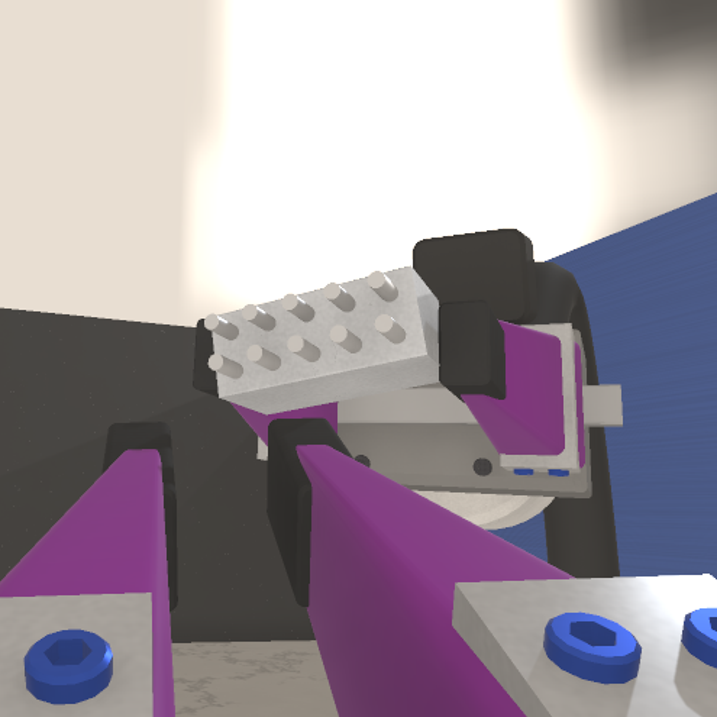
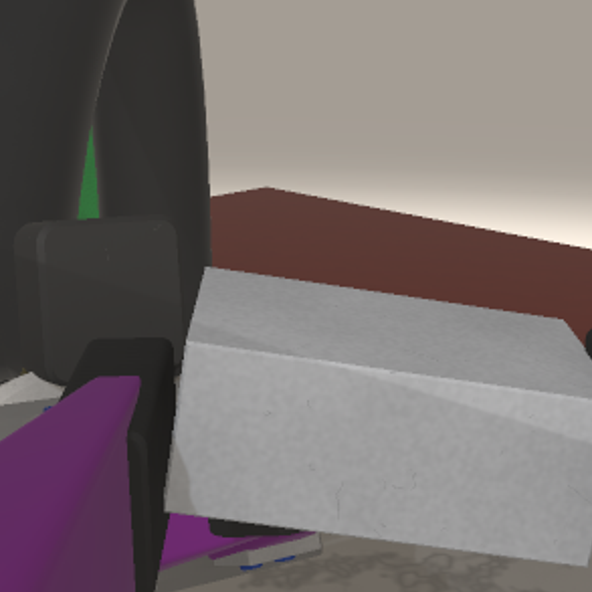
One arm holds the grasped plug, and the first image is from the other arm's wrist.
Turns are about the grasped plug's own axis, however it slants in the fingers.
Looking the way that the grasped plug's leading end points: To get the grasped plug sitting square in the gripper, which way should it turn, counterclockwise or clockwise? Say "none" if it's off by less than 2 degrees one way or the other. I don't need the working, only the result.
Counterclockwise
